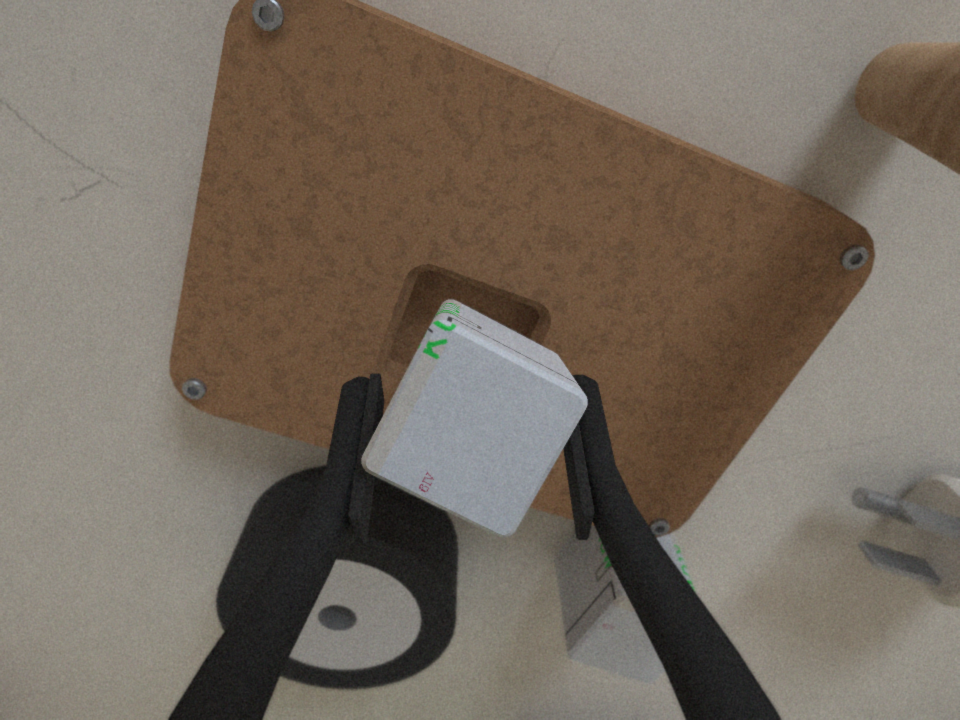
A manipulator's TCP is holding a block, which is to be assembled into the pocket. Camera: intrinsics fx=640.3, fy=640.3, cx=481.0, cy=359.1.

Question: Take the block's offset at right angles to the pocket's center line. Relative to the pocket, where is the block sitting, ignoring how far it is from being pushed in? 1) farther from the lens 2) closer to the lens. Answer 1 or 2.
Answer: 1
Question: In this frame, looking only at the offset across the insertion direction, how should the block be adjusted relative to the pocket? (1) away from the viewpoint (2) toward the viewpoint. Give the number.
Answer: 2
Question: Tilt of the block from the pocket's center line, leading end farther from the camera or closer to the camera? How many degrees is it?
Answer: farther, 20°
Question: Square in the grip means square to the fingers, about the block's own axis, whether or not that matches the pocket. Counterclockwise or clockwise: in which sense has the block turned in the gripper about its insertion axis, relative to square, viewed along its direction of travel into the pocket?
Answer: Clockwise
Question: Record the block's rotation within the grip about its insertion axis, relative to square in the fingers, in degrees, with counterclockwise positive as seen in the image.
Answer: -28°
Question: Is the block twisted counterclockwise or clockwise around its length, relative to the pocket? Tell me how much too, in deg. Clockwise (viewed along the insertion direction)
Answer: clockwise, 7°
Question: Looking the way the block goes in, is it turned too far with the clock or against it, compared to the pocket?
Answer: With it
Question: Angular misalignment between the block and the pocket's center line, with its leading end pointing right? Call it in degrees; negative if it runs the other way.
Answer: 1
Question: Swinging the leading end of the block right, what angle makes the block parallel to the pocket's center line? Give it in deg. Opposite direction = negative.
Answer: -1
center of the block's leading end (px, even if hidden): (474, 383)
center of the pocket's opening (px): (460, 348)
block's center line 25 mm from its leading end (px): (473, 425)
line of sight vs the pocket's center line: 29°
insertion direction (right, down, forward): [-0.01, -0.50, 0.86]
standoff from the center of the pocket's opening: 11 mm
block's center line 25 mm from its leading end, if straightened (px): (474, 480)
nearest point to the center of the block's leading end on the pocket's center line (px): (458, 380)
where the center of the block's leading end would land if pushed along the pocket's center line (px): (474, 351)
